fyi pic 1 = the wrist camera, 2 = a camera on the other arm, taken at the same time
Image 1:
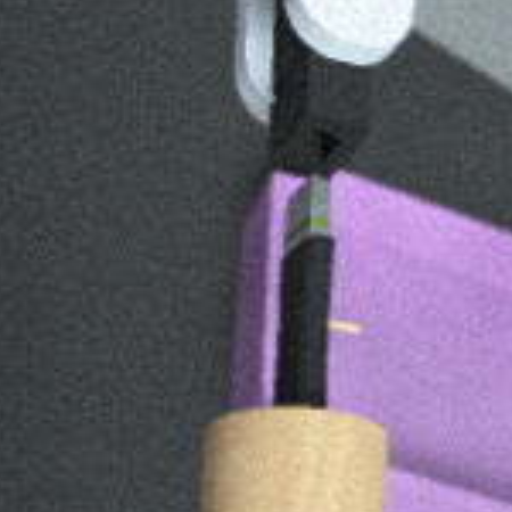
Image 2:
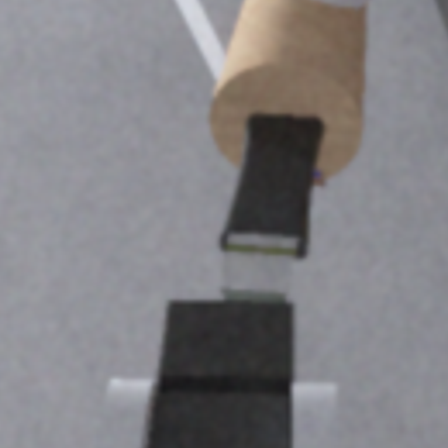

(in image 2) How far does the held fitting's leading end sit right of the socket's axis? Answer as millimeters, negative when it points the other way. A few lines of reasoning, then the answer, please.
Tip at [253, 300], socket at [231, 330]
Gap along the axis ≈ 2.9 mm
Pushed straight in, it lands at [251, 331]
Its miss has a component of 20.6 px right
Scale that way ≈ 13.24 px/mm
Offset = 20.6 / 13.24 = 1.6 mm
Answer: 1.6

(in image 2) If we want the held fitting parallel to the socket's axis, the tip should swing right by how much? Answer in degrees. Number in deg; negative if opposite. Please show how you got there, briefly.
Tip at [253, 300]
30 mm back along its center line: [296, 63]
If it were straight, that would be at [267, 61]
The difference has a component of 28.9 px right
At about 10.05 px/mm, that's 28.9 / 10.05 = 2.9 mm
Its tail end leans asin(2.9 / 30) = 6° that way, so its tip points left
Answer: 6

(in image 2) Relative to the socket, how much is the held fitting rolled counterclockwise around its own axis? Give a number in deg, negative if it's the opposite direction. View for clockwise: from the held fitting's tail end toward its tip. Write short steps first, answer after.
Across its tip, its midline runs from [218, 297] to [289, 303]
Matched to the socket, that would run from [218, 296] to [289, 303]
So it's rolled about 2° clockwise
Answer: -2
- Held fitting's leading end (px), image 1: [310, 188]
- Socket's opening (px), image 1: [317, 150]
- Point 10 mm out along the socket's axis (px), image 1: [316, 255]
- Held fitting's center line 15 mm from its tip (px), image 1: [301, 362]
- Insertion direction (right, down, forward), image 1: [-0.01, -0.74, 0.67]
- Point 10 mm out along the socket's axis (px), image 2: [238, 232]
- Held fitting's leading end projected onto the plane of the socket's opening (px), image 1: [311, 159]

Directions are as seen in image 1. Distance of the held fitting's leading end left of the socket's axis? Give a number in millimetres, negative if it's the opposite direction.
0.6

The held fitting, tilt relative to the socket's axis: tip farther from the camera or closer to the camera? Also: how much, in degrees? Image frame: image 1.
5° closer

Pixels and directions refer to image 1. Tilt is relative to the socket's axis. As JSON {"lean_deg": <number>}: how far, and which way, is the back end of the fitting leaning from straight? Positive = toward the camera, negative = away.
{"lean_deg": -5}
